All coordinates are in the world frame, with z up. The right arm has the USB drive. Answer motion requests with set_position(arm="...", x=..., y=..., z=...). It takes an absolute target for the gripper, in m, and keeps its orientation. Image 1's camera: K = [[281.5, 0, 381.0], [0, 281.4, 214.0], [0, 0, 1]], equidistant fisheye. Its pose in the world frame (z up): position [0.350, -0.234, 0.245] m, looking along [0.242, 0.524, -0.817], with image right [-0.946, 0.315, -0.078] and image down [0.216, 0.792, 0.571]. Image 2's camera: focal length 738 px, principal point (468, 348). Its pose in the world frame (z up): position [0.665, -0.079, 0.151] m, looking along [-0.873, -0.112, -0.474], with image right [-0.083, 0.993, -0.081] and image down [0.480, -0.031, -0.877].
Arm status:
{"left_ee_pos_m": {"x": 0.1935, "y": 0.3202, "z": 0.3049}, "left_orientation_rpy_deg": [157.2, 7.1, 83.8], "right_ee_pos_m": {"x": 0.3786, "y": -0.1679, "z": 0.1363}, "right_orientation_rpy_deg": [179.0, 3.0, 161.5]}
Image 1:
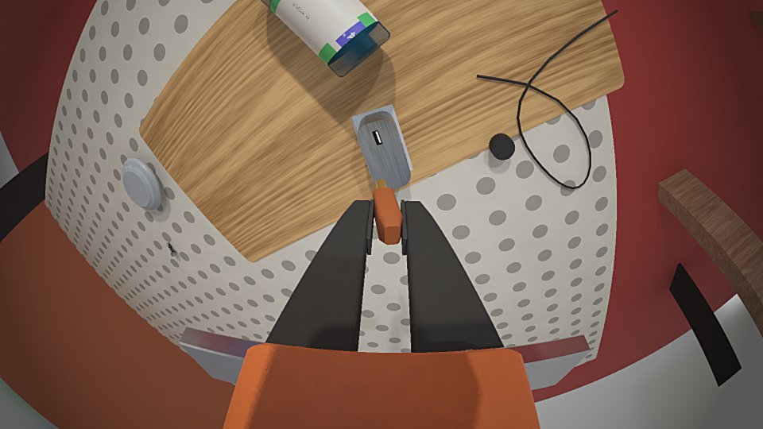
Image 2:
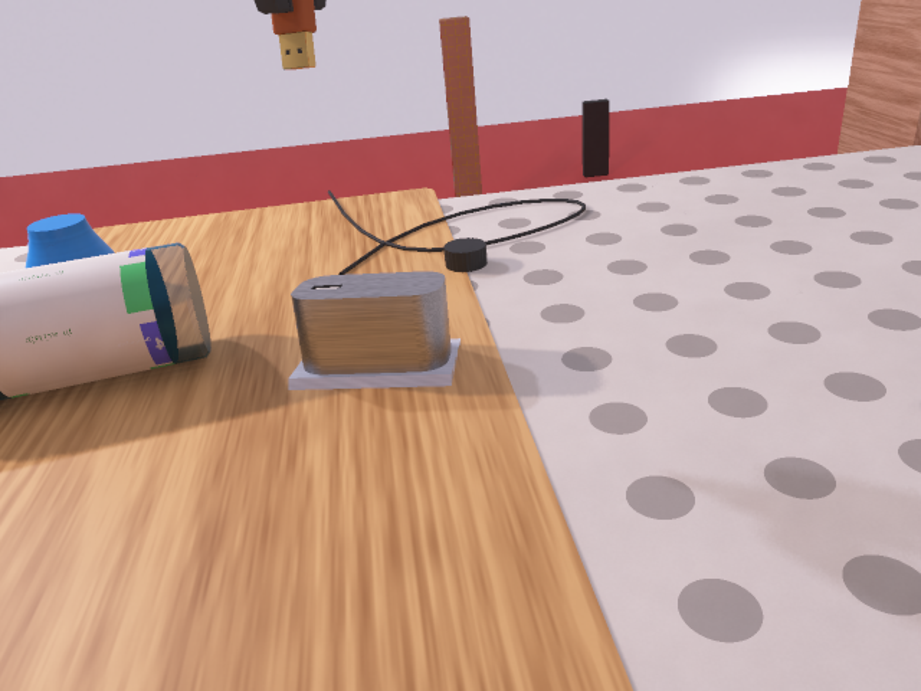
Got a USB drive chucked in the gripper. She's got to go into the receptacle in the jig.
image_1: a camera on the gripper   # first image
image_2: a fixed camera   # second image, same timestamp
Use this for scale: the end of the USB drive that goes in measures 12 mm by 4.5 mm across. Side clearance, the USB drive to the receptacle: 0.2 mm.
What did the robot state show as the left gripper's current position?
{"x": 0.1935, "y": 0.3202, "z": 0.3049}
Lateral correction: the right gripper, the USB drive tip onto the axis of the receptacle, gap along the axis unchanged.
set_position(arm="right", x=0.3791, y=-0.1700, z=0.1363)
